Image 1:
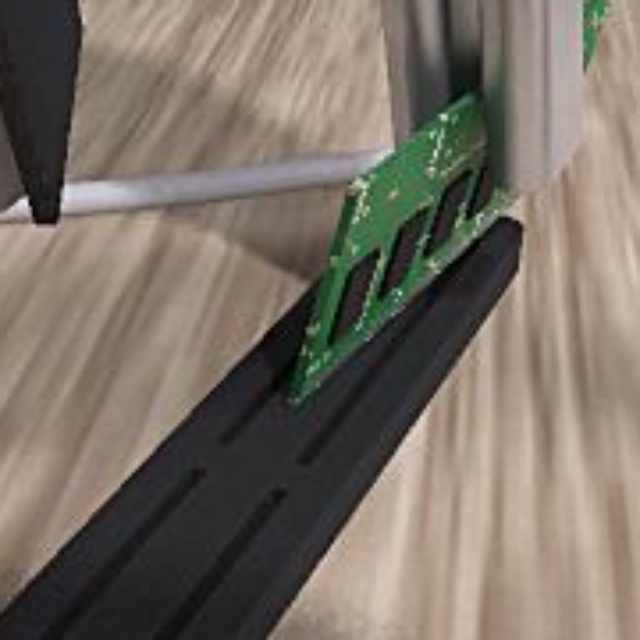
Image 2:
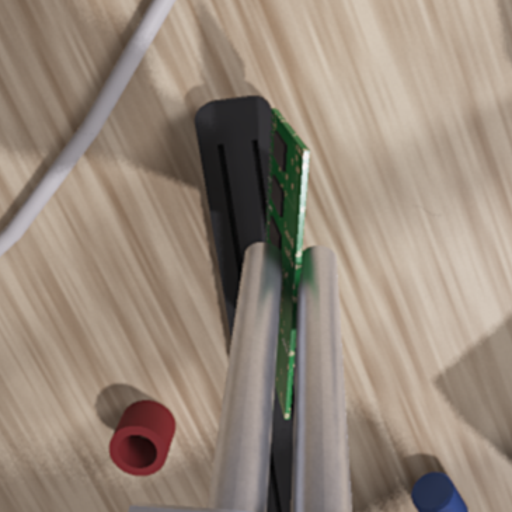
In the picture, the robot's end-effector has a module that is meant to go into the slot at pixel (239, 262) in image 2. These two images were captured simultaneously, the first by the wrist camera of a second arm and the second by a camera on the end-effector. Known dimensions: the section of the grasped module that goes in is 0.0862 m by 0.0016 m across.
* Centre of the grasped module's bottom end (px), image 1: (434, 272)
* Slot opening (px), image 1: (332, 319)
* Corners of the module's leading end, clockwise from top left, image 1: (294, 394), (536, 171), (543, 175), (304, 400)
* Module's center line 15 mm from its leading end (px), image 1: (458, 200)
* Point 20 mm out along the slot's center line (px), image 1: (340, 204)
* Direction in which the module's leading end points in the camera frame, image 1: [-0.21, 0.72, 0.66]
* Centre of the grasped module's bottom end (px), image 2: (268, 230)
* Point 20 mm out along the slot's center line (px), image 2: (232, 287)
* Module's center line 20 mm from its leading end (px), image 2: (280, 261)
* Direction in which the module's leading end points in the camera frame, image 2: [-0.19, -0.36, 0.91]
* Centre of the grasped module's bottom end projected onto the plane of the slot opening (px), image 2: (269, 224)
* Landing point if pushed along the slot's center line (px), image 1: (430, 305)
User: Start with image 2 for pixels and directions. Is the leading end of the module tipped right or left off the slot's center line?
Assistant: Left
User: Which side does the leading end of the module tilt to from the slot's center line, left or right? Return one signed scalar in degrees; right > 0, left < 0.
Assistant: -16.1
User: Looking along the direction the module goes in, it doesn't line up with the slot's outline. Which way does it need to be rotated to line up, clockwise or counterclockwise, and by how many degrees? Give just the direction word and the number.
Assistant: counterclockwise 9.7
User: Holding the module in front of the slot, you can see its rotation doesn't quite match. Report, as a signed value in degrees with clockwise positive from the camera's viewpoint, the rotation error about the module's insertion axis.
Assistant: +9.7 degrees
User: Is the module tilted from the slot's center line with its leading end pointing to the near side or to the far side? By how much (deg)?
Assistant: 4.9° to the near side
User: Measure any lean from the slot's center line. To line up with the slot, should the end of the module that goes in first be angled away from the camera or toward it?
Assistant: away
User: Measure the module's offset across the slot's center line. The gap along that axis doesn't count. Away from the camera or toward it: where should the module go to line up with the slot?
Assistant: Away from it
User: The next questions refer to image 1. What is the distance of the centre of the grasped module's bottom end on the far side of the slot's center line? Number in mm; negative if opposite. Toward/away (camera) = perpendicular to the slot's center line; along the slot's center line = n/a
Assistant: 8.7
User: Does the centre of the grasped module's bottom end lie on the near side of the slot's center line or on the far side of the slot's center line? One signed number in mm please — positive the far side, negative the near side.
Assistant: 8.7
